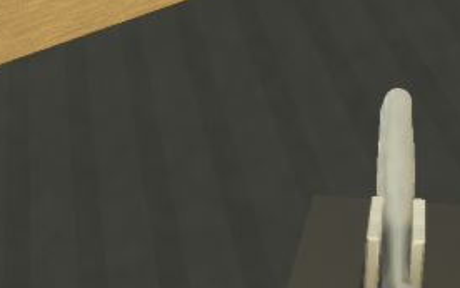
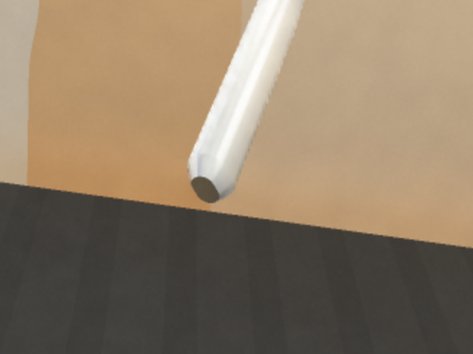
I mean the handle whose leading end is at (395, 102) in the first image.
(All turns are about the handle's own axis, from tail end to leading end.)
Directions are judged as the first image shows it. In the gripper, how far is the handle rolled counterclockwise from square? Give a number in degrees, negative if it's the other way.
-16
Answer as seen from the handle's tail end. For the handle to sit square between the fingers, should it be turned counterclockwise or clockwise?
Counterclockwise
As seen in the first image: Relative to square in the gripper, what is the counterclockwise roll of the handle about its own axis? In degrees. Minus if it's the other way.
-16
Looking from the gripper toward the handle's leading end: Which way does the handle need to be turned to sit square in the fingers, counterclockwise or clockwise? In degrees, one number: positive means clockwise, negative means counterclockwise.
-16
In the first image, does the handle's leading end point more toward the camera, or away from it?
Away
